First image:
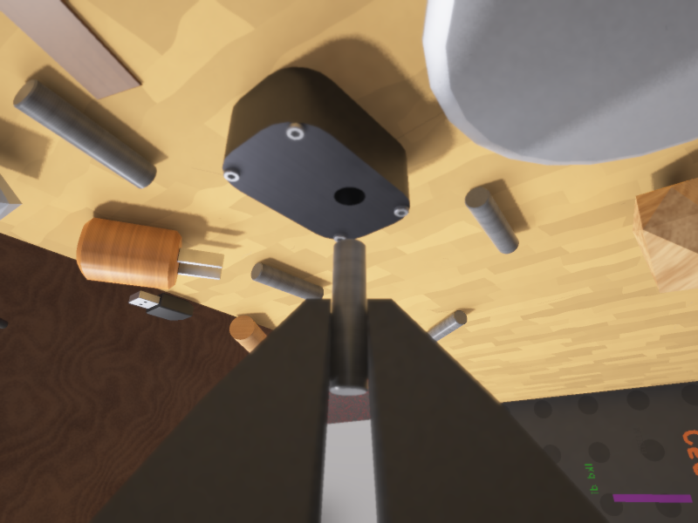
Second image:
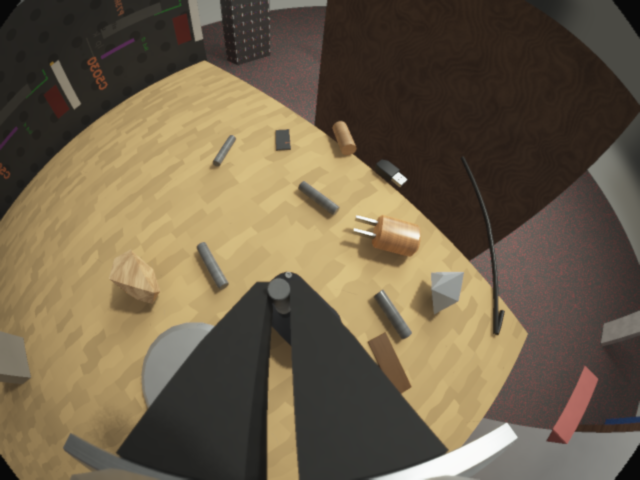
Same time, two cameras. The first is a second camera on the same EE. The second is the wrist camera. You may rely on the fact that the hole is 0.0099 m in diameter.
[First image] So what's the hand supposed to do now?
It's lined up and straight, so push it straight in.
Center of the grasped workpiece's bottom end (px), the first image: (349, 246)
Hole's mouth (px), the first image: (349, 196)
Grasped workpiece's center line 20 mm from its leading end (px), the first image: (349, 310)
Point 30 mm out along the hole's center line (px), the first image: (349, 284)
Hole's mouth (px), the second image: (285, 310)
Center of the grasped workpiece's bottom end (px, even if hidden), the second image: (283, 305)
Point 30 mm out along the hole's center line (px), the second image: (282, 302)
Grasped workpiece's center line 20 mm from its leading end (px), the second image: (281, 299)
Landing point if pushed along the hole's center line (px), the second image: (285, 310)
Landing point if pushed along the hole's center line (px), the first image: (349, 196)
